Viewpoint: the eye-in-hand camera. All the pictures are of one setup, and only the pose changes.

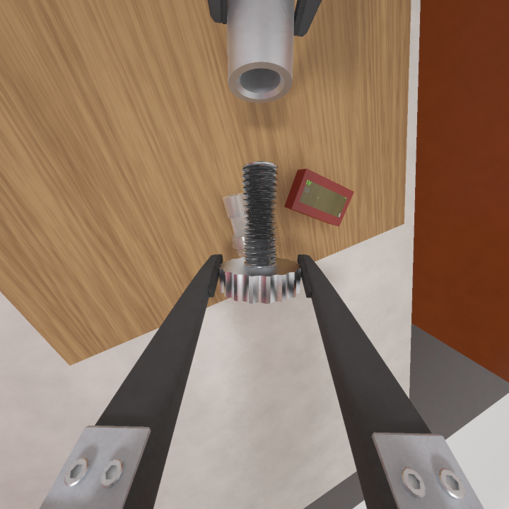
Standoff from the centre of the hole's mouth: 37.9 mm

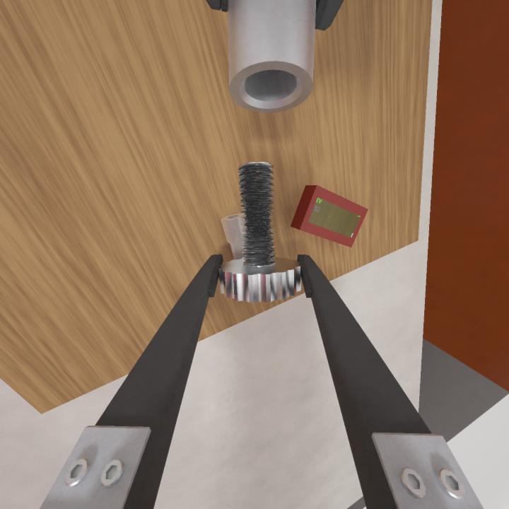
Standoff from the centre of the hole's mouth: 20.4 mm
